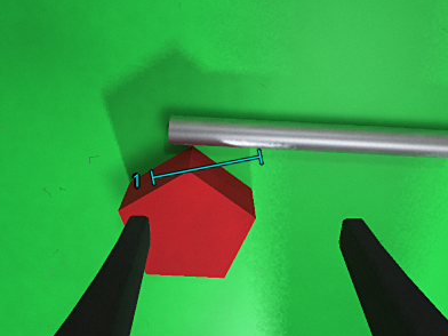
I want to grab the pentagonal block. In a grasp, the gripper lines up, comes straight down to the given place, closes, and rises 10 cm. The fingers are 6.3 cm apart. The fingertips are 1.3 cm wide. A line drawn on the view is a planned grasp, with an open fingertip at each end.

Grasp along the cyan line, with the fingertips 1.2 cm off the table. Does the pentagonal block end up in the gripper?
No.
